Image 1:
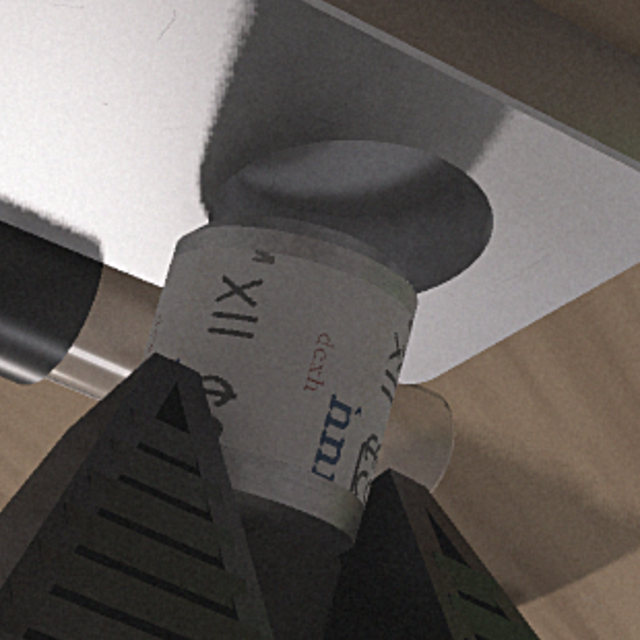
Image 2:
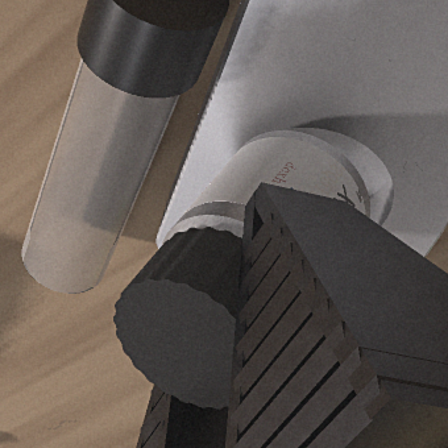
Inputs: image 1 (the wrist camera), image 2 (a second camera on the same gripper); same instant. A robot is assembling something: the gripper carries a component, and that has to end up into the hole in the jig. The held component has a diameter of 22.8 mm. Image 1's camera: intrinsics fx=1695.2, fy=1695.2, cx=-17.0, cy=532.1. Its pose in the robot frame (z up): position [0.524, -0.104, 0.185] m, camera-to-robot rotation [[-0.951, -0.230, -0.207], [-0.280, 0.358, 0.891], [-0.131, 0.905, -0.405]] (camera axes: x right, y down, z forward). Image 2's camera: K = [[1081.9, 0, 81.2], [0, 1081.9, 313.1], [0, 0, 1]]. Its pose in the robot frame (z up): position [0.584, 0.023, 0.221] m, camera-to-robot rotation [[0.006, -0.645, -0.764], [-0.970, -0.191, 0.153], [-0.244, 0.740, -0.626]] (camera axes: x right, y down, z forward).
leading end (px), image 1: (300, 257)
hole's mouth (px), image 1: (348, 227)
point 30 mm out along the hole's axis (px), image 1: (332, 517)
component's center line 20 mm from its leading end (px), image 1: (243, 461)
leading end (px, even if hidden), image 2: (303, 189)
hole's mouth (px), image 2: (308, 193)
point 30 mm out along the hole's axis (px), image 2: (284, 335)
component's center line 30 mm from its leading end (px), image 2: (214, 305)
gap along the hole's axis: 4 mm
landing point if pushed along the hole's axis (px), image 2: (306, 172)
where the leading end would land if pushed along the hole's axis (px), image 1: (302, 221)

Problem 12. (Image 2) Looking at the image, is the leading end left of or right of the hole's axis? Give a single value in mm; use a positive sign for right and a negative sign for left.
-1

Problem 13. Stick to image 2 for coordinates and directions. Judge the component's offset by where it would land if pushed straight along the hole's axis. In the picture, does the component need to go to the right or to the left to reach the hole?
It needs to go to the right.

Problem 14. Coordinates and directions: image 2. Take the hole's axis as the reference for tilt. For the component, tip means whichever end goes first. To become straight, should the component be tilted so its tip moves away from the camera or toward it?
It should be tilted so its tip moves toward the camera.

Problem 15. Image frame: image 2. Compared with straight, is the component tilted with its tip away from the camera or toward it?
It's tilted with its tip away from the camera.

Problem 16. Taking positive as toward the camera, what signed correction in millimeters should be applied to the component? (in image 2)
-4 mm

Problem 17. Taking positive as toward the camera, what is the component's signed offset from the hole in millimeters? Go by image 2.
+4 mm

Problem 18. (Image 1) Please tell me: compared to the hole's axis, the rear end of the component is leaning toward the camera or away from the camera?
away

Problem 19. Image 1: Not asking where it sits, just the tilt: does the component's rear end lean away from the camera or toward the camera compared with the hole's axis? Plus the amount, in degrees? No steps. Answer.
away, 14 degrees
